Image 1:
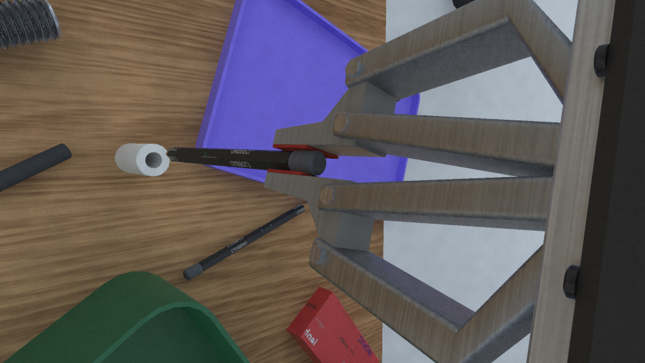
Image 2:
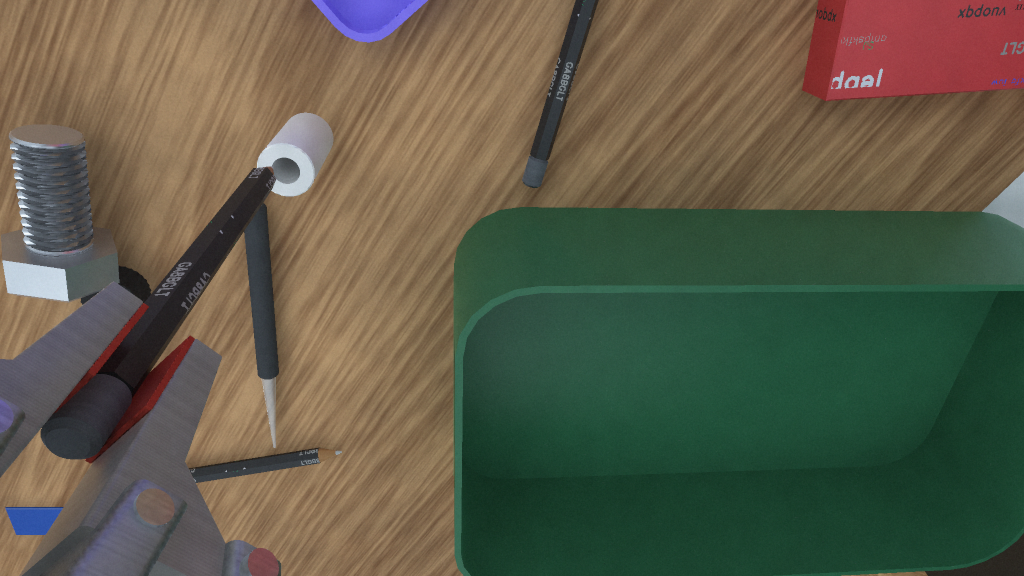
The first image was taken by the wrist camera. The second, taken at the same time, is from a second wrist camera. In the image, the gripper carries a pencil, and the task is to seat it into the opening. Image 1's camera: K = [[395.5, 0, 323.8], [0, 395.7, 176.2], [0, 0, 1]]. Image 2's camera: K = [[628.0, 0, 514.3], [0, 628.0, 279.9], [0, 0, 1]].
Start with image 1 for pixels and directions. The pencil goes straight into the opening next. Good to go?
No. Move the pencil 3.7 mm down in the image and 2.5 mm toward the camera. Then push it straight in.
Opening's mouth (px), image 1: [153, 160]
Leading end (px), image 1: [166, 153]
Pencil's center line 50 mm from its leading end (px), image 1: [215, 156]
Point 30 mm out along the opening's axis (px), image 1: [178, 162]
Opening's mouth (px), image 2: [285, 170]
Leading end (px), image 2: [271, 167]
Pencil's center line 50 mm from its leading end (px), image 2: [216, 242]
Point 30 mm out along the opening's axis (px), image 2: [259, 209]
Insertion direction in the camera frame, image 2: [-0.09, -0.49, 0.87]
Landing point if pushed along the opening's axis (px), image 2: [278, 157]
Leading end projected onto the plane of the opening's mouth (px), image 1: [159, 153]
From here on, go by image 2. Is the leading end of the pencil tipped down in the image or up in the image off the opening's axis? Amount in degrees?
0°
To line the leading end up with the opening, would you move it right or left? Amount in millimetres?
Right, 1.2 mm
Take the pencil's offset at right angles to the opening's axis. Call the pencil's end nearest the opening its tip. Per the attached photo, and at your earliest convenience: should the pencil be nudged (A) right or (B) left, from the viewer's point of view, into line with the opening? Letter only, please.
A
